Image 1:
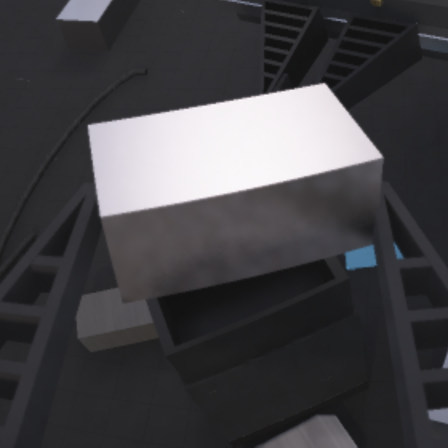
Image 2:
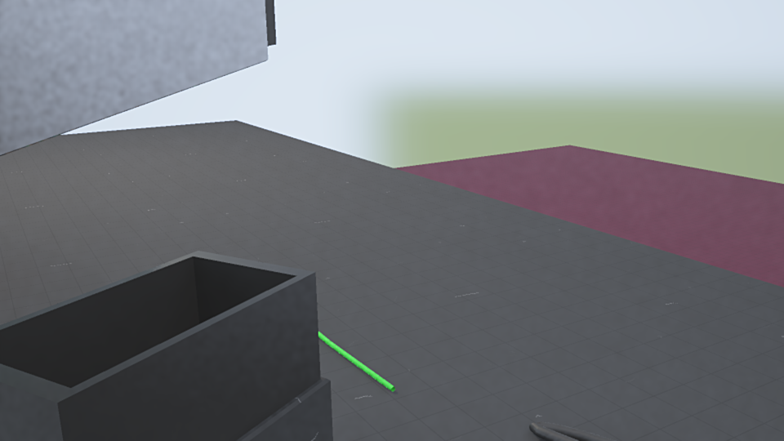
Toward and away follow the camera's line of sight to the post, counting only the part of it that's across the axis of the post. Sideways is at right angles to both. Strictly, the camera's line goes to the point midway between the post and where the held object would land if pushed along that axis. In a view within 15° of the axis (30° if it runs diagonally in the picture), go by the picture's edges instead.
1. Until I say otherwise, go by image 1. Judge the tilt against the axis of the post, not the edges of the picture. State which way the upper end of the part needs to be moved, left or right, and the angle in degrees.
Left, 11.0 degrees

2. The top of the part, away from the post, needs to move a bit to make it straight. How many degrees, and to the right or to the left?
11.0° to the left

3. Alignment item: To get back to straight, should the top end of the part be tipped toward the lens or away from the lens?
The top end should be tipped 10.4° toward the lens.

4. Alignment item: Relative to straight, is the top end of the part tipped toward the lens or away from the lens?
The top end is tipped 10.4° away from the lens.

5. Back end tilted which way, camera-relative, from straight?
Away from the camera.

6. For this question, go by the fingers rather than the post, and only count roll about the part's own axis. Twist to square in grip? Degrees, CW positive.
+18.2°

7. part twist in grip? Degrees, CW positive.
-18.2°

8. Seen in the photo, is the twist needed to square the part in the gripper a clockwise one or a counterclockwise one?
It's a clockwise twist.

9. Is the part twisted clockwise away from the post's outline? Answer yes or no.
Yes

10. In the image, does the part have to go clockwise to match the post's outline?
No.

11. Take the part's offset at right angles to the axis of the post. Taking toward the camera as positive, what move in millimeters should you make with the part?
-9.4 mm

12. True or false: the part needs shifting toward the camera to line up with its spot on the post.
False

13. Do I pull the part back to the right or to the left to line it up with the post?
left

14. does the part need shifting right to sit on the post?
no
